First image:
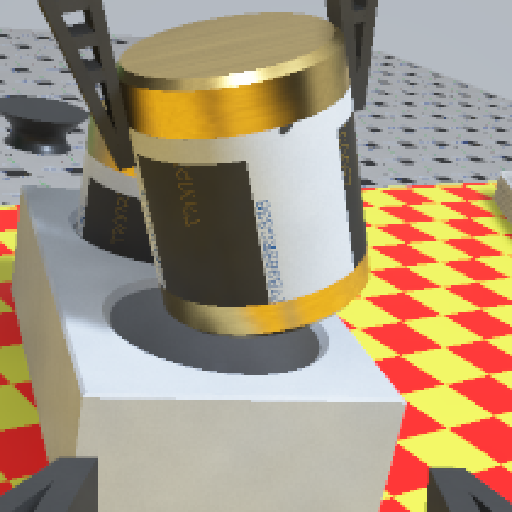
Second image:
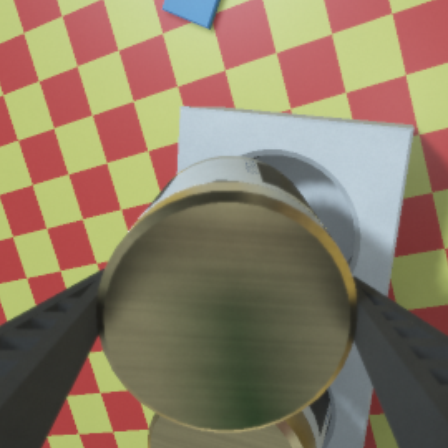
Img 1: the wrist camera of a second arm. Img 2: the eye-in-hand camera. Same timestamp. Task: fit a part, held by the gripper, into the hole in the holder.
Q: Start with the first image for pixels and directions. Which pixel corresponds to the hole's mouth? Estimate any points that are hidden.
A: x=217, y=321
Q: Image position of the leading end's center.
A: x=267, y=287
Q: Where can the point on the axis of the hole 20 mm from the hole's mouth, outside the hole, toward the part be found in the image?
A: x=230, y=250
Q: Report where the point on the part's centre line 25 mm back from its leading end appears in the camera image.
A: x=252, y=198
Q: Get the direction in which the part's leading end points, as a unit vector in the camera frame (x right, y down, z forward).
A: [0.12, 0.86, 0.50]
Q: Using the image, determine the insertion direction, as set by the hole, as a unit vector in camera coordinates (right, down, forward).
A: [-0.19, 0.90, 0.39]
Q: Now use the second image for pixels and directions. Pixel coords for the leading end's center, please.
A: x=230, y=236
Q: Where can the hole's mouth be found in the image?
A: x=272, y=235
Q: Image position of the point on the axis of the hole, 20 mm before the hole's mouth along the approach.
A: x=255, y=251
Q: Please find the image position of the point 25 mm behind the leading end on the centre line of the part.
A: x=230, y=261
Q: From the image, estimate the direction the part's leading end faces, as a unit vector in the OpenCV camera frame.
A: [-0.03, -0.23, 0.97]
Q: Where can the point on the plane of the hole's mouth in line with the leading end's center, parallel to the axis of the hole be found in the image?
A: x=241, y=229
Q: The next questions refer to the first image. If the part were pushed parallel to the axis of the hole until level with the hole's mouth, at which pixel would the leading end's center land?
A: x=260, y=324
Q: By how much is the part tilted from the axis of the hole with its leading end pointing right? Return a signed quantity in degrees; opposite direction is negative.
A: 18
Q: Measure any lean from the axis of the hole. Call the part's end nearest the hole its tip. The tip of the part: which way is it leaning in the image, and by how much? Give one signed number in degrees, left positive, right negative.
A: -18°
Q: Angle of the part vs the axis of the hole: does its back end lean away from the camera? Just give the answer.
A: No
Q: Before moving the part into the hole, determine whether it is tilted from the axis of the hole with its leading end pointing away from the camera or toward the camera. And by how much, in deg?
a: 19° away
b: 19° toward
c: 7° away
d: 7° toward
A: c
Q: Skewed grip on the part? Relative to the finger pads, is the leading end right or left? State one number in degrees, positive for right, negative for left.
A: 0
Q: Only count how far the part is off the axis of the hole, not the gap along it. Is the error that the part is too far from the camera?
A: Yes
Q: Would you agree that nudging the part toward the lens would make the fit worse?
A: No
